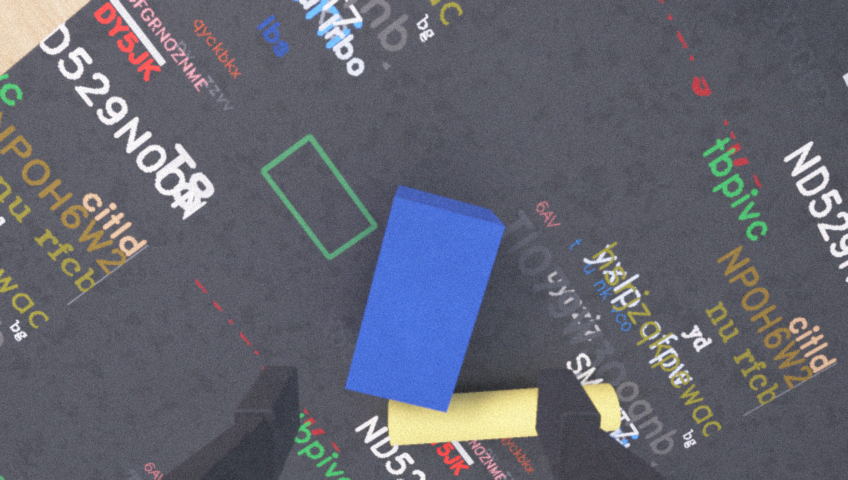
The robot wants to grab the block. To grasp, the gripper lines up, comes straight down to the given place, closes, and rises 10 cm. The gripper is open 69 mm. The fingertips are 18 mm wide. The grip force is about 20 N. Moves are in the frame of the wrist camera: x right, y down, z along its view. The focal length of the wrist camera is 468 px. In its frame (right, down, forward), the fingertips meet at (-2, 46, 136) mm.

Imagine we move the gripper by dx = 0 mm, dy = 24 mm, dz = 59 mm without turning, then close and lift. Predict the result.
A finger catches its edge, and pushes it aside.

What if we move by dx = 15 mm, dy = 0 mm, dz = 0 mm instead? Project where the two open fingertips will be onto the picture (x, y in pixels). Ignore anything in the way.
(350, 398) and (588, 400)

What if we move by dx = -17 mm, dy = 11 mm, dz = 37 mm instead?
(281, 394) and (467, 396)
